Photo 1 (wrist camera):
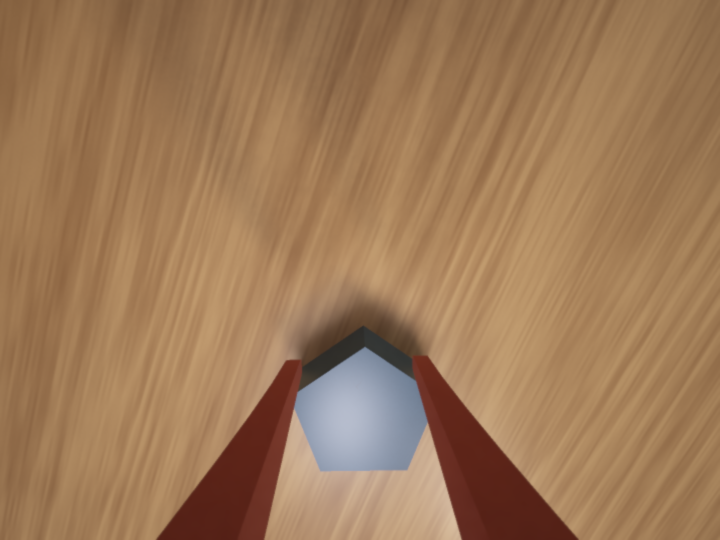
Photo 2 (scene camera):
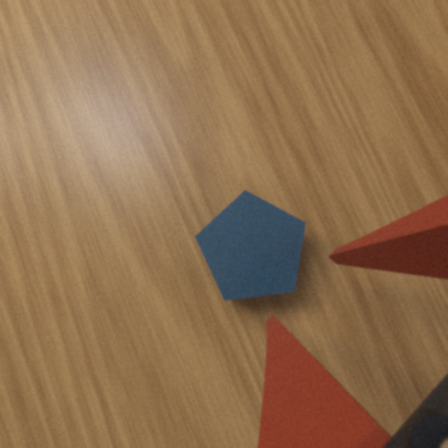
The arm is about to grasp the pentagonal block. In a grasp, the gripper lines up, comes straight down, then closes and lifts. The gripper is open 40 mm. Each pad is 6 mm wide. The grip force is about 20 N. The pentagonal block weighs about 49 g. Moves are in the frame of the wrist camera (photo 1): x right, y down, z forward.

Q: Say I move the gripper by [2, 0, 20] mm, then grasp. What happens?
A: It slips out as the fingers close.

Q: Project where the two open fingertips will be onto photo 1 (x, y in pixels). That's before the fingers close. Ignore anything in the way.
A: [313, 351] and [409, 348]

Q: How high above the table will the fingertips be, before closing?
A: 15 mm

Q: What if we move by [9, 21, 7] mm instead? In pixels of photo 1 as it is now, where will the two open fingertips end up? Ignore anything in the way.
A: [328, 414] and [433, 410]

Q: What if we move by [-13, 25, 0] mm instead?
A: [264, 433] and [375, 429]
